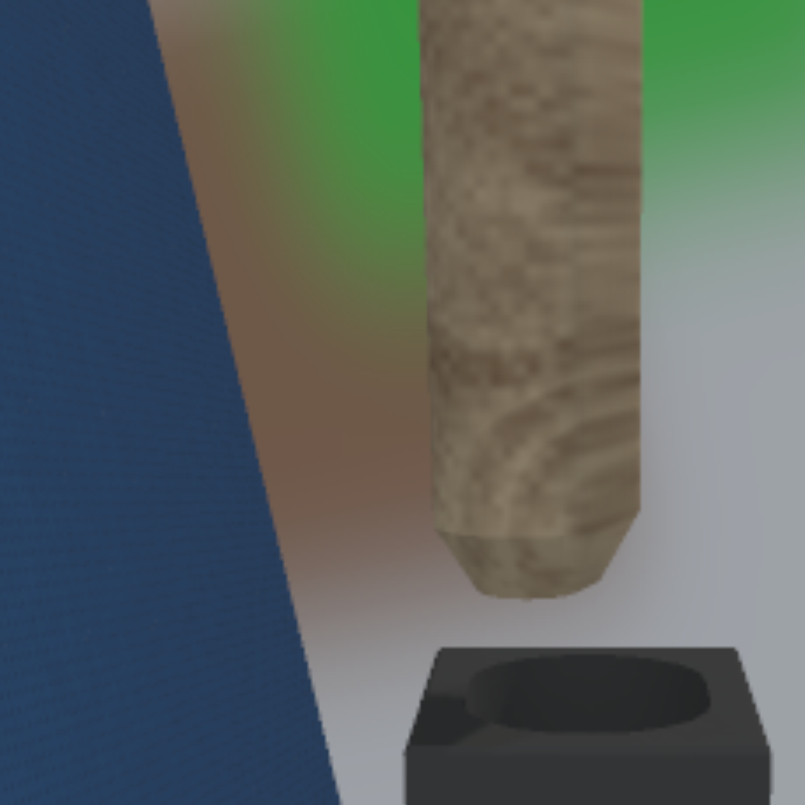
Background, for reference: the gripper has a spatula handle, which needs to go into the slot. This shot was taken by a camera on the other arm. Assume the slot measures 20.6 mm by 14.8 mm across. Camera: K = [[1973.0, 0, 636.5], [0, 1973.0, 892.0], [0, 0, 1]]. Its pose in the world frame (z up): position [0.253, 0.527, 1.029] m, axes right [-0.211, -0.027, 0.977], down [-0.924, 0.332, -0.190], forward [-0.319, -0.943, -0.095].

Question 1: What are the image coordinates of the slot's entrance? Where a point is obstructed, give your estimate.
x=587, y=691
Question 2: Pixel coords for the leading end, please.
x=539, y=584
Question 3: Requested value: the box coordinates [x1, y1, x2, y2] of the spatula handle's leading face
[477, 571, 599, 599]
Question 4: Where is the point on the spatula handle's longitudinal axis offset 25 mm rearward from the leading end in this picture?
x=534, y=133
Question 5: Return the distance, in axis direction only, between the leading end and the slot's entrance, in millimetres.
6.9 mm
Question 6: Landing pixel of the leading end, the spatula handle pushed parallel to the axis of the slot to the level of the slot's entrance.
x=541, y=698
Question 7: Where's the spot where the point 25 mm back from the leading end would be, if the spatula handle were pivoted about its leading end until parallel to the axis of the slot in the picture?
x=534, y=133
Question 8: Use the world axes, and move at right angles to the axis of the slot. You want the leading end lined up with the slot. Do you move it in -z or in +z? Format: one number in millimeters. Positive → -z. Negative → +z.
-2.7
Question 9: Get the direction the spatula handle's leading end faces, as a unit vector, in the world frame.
[-0.98, 0.00, -0.22]
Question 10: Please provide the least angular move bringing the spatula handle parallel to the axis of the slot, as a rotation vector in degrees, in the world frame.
[0, 0, 0]
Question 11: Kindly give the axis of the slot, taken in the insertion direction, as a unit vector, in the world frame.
[-0.98, 0.00, -0.22]
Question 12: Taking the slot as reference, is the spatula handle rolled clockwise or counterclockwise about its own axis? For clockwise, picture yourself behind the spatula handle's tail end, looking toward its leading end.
clockwise
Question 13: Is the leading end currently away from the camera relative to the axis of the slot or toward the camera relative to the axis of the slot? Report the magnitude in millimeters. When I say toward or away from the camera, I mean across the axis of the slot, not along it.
toward, 1.9 mm
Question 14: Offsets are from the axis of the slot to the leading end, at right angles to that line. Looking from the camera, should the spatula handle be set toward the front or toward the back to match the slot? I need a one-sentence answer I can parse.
It should be set toward the back.
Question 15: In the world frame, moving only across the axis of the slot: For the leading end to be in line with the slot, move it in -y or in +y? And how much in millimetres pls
-y, 2.1 mm
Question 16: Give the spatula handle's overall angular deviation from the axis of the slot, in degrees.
0.0°
